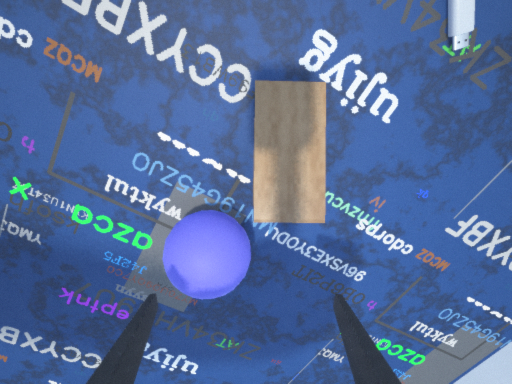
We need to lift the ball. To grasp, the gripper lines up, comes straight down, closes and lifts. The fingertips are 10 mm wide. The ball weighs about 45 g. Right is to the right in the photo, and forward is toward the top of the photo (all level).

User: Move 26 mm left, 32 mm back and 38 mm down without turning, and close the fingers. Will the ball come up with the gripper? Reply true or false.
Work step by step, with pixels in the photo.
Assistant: Open fingertips: (141, 292) and (270, 292)
Their height above the table: 33 mm
Way in: clear.
The fingers overlap it by 10 mm from their tips.
They meet a corner or a slope.
That's too steep for friction to hold.
Answer: false
